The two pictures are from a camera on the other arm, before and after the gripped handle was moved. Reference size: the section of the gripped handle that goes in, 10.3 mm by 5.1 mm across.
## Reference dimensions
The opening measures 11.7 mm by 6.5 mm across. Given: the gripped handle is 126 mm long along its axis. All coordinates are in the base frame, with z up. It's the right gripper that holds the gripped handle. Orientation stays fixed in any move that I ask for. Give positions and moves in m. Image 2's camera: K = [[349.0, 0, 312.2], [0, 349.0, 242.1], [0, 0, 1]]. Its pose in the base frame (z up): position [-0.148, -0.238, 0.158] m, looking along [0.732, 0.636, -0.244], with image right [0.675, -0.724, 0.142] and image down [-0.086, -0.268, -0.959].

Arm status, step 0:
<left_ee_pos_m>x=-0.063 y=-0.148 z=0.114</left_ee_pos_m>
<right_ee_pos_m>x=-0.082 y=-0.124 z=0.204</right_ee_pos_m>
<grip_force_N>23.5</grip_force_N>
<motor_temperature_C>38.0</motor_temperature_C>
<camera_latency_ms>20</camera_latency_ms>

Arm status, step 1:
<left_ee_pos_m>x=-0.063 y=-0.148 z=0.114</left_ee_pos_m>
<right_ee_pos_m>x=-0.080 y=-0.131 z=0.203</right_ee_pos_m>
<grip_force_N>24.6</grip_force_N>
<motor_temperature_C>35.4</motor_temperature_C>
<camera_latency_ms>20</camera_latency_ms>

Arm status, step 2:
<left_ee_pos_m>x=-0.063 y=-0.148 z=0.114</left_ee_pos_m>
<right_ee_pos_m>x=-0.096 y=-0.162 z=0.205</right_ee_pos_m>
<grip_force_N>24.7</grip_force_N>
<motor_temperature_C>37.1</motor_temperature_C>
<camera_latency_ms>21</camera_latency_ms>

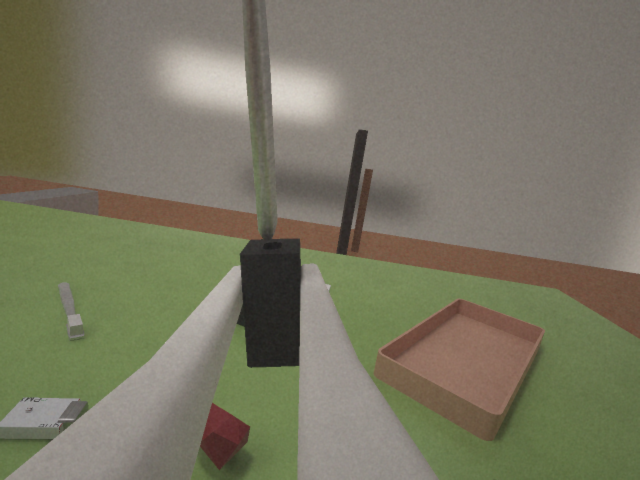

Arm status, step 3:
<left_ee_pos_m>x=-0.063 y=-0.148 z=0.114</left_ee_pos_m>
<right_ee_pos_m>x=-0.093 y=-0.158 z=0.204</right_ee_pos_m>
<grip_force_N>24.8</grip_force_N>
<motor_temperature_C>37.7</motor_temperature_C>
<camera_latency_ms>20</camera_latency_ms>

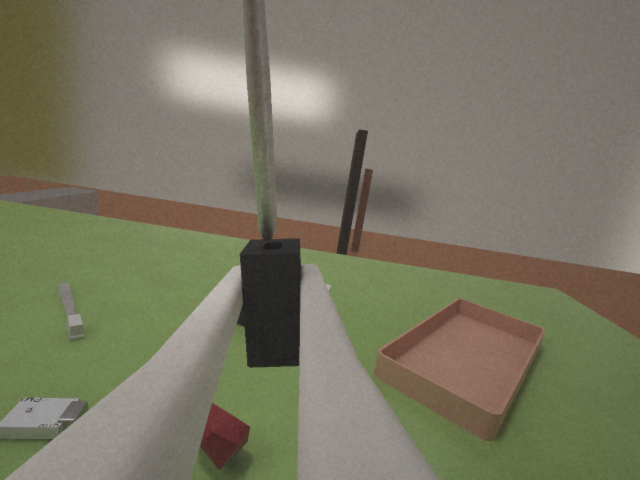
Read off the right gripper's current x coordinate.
-0.093
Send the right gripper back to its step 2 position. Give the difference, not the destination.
x=-0.003 y=-0.004 z=0.001
